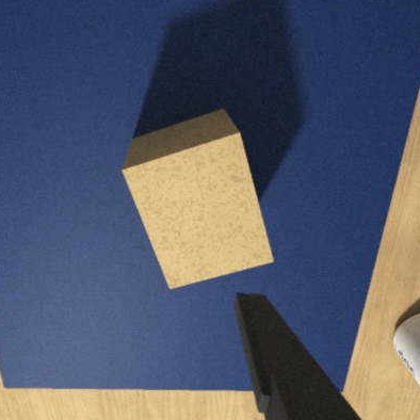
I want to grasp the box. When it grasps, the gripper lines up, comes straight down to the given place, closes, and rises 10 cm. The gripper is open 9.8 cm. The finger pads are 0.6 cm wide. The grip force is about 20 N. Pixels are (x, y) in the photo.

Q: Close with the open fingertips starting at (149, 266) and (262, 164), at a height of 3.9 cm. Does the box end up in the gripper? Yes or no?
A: Yes
